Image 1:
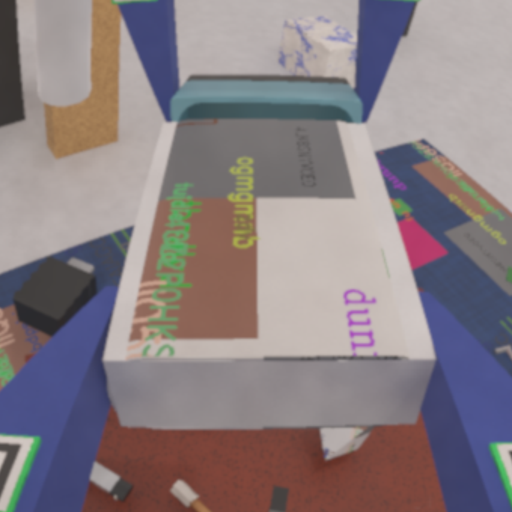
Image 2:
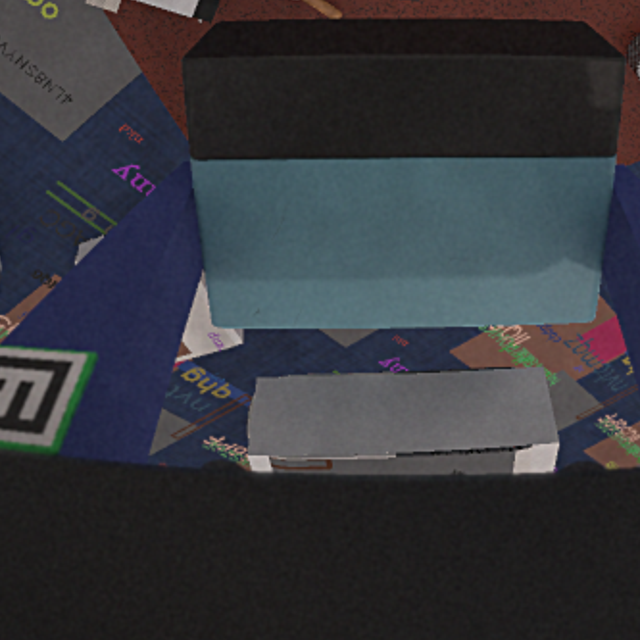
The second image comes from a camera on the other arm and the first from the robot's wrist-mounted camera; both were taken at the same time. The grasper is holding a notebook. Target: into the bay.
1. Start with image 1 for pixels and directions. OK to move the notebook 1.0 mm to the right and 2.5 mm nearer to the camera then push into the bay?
Not yet. That move goes the wrong way. Swing the notebook's back end 2° to the left and 11° nearer to the camera, pivoting on its tip. Move the notebook 1.0 mm to the right and 2.5 mm further from the camera. Then push it straight in.
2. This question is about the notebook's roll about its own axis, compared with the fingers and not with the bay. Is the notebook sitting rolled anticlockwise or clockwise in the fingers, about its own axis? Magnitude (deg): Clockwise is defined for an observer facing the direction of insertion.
0°
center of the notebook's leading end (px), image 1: (262, 150)
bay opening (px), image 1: (265, 134)
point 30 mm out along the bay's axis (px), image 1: (264, 158)
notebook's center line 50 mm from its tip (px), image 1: (263, 242)
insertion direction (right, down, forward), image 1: [-0.03, -0.55, 0.84]
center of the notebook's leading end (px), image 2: (399, 411)
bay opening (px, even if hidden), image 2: (402, 287)
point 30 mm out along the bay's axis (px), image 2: (403, 405)
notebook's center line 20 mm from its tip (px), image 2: (402, 464)
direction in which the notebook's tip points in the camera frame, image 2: [0.00, -0.81, -0.58]
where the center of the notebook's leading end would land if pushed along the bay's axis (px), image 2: (398, 294)
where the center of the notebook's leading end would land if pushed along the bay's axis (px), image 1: (263, 127)
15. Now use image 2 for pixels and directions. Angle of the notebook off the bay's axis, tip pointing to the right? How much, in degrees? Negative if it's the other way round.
-1
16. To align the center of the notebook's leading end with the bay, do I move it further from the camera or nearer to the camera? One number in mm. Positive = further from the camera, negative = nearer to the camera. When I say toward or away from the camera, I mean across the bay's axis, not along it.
2.5
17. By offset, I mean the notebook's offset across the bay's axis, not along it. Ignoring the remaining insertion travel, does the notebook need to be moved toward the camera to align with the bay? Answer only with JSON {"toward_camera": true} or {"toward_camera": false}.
{"toward_camera": false}
